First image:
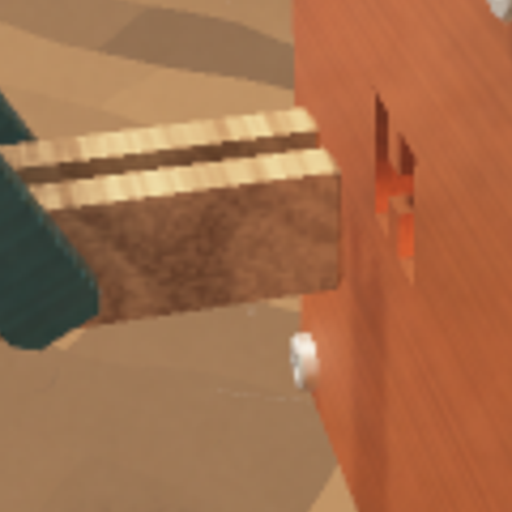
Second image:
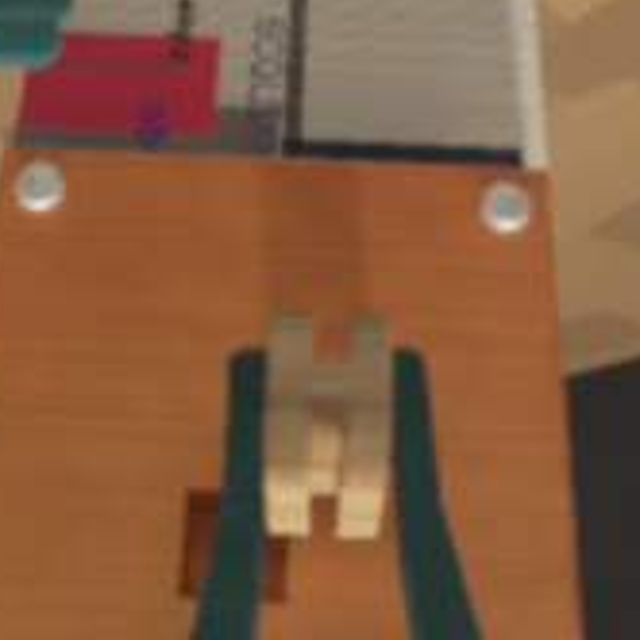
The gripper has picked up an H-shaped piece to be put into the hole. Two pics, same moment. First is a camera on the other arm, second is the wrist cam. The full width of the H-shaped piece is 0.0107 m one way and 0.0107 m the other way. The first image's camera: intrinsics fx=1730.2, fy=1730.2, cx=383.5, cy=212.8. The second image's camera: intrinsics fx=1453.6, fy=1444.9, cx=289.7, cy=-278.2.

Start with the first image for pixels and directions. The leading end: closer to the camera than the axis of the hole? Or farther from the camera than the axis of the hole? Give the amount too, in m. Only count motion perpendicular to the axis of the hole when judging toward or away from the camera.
Farther, 0.010 m
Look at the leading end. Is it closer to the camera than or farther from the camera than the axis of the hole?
Farther
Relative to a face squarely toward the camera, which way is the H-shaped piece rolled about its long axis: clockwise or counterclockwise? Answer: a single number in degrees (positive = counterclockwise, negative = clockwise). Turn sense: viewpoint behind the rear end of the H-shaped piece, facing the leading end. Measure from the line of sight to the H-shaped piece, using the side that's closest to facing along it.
-31
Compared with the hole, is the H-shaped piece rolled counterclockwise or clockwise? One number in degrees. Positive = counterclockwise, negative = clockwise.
0
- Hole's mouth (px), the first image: (393, 186)
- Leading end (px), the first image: (327, 196)
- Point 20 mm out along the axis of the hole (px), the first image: (125, 223)
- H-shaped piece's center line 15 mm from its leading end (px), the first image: (141, 222)
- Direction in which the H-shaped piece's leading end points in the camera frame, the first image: [0.96, -0.14, 0.23]
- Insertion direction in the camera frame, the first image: [0.96, -0.13, 0.23]
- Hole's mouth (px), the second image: (235, 539)
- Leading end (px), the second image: (324, 478)
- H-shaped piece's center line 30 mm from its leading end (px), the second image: (328, 387)
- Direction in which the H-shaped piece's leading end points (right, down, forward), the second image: [0.00, 0.66, 0.75]
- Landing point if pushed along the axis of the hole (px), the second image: (323, 485)
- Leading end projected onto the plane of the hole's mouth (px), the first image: (363, 192)
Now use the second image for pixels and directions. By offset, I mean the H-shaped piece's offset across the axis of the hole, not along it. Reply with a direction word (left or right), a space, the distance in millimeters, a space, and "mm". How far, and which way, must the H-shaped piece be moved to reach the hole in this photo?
left 9 mm
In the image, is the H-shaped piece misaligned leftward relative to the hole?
No
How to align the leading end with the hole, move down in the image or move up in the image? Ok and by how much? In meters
Down, 0.005 m
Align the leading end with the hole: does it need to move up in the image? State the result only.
No
